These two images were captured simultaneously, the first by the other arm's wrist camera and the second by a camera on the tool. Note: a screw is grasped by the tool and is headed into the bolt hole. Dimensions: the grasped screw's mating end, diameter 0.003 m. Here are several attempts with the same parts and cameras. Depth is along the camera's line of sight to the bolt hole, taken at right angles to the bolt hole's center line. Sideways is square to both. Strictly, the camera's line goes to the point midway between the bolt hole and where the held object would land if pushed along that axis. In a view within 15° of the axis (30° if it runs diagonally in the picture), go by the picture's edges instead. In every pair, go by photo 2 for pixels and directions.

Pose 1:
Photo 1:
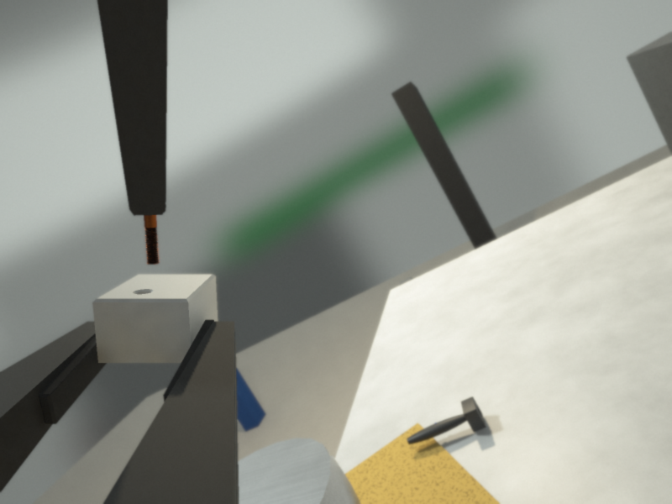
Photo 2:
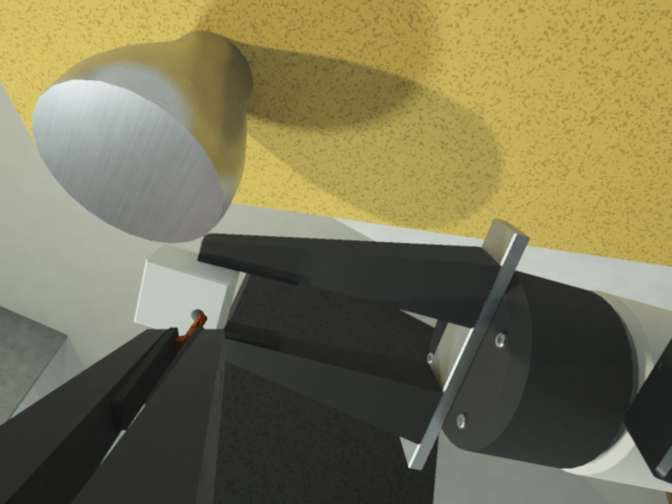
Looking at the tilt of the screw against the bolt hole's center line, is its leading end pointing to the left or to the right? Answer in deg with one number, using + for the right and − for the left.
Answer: 0.3
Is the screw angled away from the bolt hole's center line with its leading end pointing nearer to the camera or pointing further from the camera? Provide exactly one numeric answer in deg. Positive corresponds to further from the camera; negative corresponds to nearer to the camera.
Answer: 0.4
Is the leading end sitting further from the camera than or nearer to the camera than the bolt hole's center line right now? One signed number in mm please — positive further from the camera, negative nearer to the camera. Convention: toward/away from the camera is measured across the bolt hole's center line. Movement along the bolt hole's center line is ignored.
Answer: -4.8
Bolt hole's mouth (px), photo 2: (198, 315)
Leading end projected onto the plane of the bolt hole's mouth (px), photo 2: (210, 306)

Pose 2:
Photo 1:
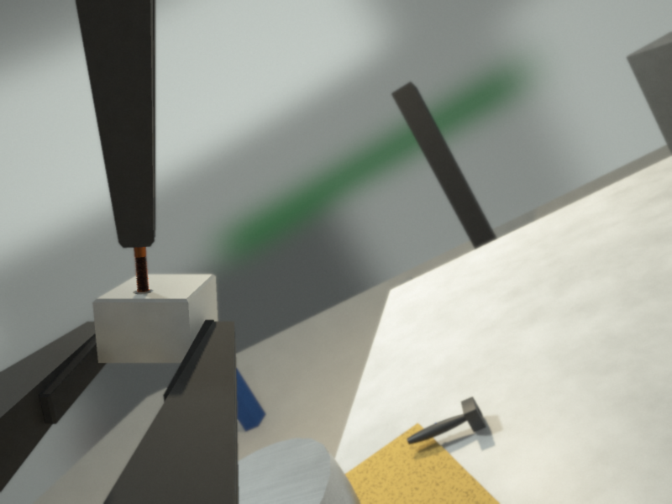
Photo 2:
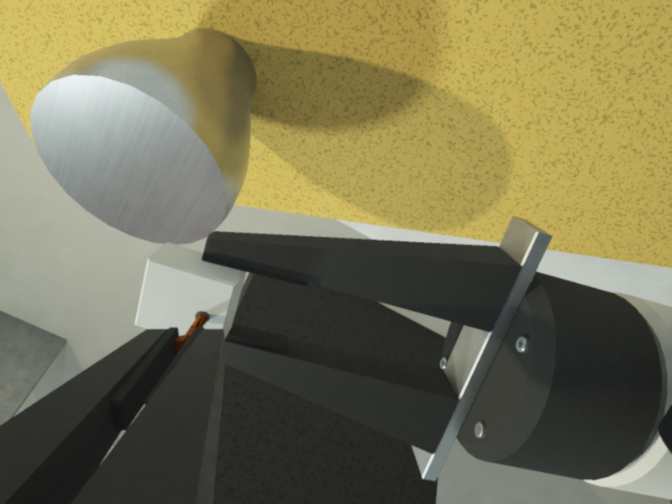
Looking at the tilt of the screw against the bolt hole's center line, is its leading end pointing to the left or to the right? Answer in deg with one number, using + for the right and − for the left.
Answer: 0.0
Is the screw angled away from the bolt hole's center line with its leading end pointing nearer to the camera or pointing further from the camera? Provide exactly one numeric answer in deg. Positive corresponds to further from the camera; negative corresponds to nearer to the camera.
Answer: 0.0
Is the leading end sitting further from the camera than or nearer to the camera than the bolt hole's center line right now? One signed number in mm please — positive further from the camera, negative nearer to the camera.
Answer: 0.0
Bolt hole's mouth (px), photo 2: (202, 317)
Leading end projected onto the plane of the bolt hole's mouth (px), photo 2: (202, 317)

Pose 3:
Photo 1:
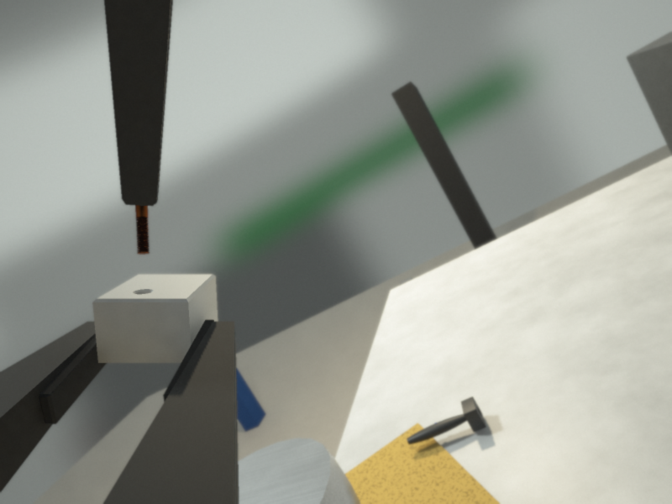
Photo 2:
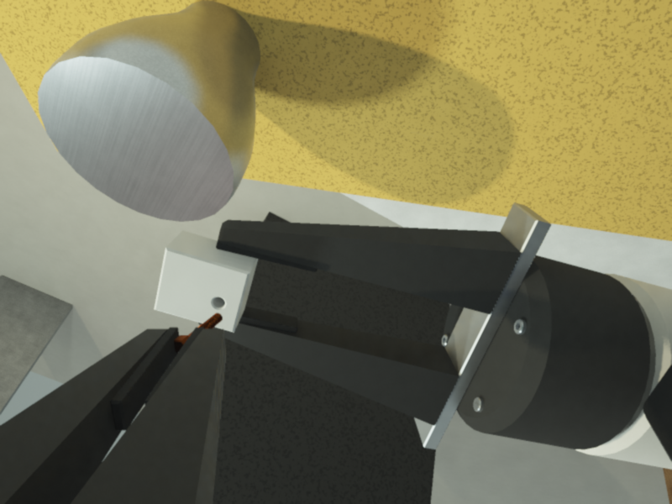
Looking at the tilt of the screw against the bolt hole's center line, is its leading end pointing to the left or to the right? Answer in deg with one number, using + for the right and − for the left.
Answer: 16.5
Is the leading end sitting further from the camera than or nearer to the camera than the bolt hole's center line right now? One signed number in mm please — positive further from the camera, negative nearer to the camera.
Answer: -2.3
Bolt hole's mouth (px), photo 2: (218, 303)
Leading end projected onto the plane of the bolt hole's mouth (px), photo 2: (227, 300)

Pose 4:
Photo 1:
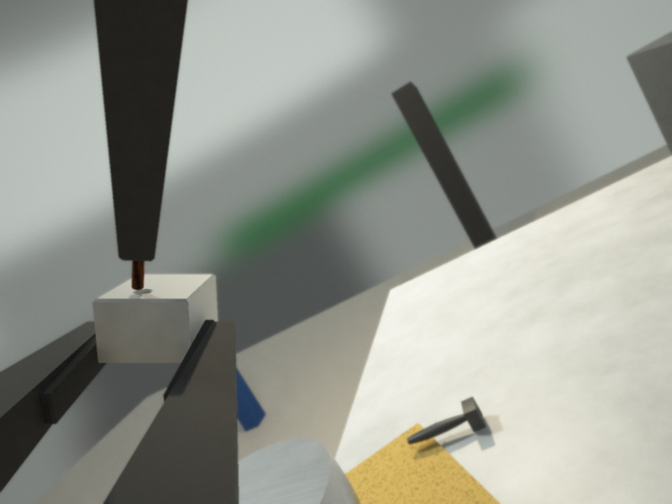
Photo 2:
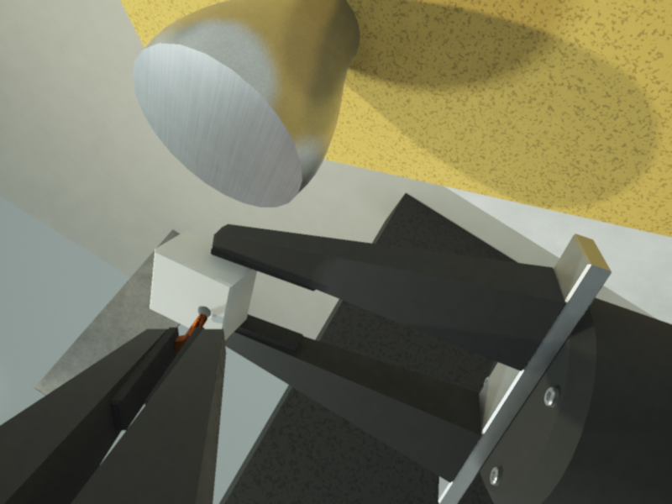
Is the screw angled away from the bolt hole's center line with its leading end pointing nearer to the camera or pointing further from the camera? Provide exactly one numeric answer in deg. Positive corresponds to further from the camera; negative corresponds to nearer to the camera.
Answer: 17.8
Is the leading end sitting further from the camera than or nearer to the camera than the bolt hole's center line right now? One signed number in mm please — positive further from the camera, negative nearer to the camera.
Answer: 0.9
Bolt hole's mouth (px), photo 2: (204, 312)
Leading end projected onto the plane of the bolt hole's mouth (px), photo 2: (205, 315)

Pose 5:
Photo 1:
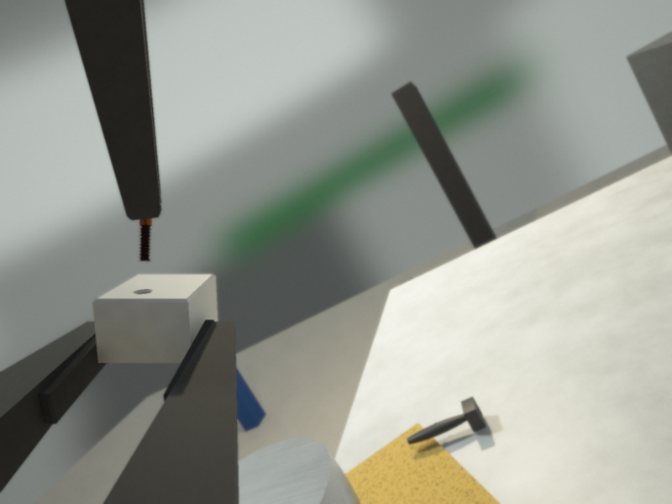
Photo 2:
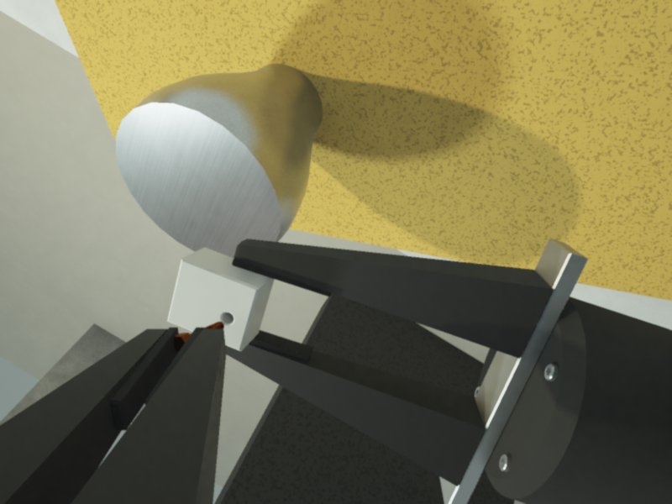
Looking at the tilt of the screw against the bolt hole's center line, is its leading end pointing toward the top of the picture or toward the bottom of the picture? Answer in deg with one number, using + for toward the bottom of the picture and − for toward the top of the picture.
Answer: 10.7
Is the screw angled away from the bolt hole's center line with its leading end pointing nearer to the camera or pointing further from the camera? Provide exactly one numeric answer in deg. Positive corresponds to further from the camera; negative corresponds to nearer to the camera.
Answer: -4.8
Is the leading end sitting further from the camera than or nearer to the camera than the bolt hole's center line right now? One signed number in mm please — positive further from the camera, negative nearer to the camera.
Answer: -1.7
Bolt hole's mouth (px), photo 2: (227, 318)
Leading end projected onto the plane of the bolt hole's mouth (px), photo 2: (231, 316)

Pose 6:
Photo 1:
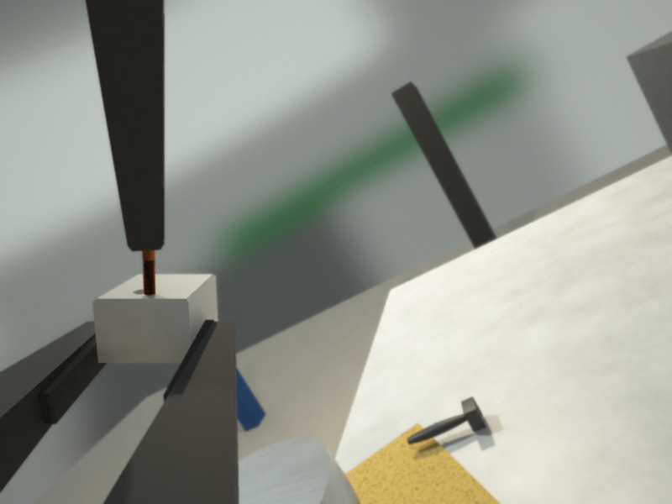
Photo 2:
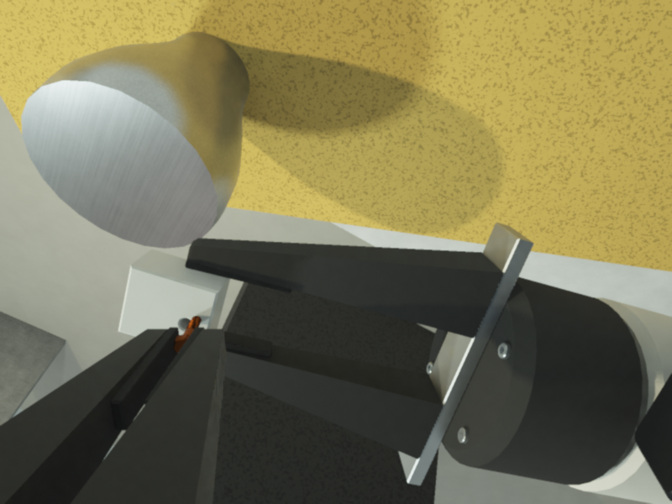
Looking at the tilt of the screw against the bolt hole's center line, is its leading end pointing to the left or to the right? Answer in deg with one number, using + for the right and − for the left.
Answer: -3.4
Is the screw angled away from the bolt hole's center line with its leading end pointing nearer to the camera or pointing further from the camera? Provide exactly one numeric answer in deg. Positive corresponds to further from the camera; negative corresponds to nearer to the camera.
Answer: 6.0
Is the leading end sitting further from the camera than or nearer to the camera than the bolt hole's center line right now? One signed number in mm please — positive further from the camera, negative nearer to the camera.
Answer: -3.5
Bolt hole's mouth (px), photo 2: (185, 324)
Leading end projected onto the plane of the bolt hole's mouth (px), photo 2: (196, 319)
